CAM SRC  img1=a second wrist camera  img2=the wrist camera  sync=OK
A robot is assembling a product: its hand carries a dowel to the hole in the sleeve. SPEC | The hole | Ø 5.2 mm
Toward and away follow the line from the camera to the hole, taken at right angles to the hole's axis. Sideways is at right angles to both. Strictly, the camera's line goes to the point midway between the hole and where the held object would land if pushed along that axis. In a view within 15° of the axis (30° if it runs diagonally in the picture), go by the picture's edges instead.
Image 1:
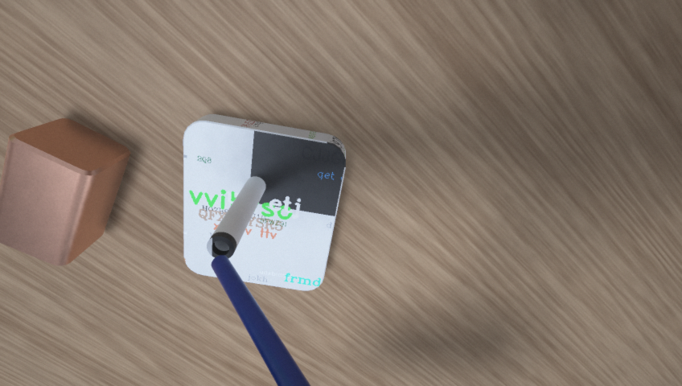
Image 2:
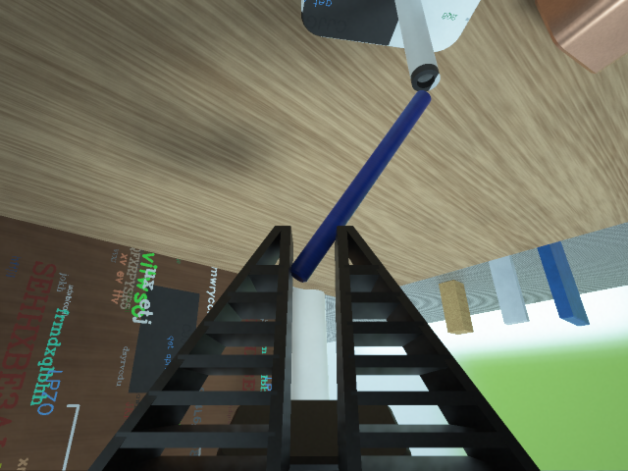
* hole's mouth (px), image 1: (220, 248)
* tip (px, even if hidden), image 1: (219, 262)
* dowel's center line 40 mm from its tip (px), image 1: (283, 367)
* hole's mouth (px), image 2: (425, 81)
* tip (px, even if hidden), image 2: (423, 96)
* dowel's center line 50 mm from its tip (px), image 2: (332, 226)
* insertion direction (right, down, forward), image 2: [-0.03, -0.90, 0.43]
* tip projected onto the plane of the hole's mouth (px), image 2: (420, 80)
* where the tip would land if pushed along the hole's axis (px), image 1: (226, 249)
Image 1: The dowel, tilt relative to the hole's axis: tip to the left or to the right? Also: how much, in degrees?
left, 30°
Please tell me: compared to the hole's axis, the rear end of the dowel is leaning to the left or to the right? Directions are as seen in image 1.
right
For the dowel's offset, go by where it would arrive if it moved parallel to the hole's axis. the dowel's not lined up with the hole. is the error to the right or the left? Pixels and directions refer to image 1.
to the right
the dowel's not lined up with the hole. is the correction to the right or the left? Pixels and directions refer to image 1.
to the left
